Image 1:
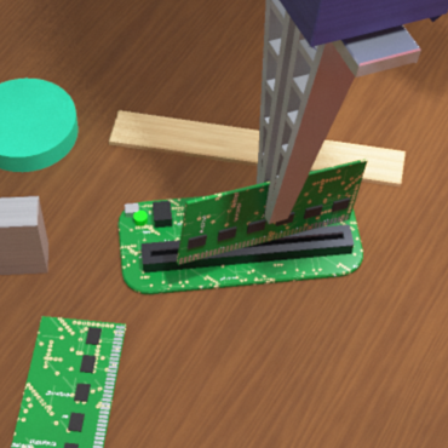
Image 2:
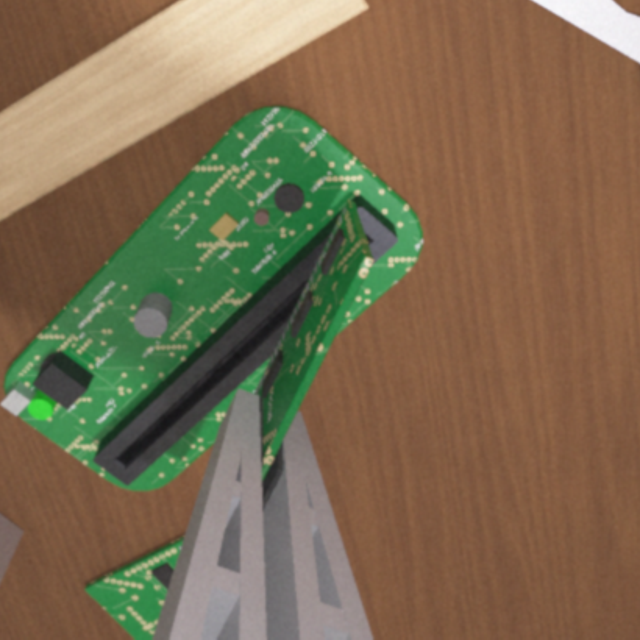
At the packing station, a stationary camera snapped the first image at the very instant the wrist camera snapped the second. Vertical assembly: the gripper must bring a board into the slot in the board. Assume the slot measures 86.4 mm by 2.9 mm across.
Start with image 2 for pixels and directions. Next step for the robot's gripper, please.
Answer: Swing the board's tail end 9 deg further from the camera, pivoting on its leading end. Turn it 18 deg clockwise, as seen from its tail end. Move the board 8.0 mm to the left and 3.4 mm further from the camera. Then guide it straight in.
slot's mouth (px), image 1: [247, 244]
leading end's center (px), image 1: [265, 240]
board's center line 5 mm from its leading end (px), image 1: [267, 232]
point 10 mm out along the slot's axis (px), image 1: [247, 230]
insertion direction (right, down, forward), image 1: [0.00, 0.55, 0.83]
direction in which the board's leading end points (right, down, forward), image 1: [-0.13, 0.63, 0.77]
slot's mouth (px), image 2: [233, 359]
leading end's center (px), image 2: [267, 373]
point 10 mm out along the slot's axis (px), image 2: [228, 386]
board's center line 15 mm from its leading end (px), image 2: [264, 408]
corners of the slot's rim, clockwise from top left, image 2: [117, 459], [358, 234], [367, 243], [126, 465]
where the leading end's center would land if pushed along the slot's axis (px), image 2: [269, 352]
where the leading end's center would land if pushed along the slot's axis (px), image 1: [265, 251]
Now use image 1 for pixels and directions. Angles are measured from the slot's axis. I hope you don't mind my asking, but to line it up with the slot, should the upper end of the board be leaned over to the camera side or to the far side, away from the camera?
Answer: Camera side
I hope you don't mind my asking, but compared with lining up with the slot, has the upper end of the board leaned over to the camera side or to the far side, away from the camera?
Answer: Far side
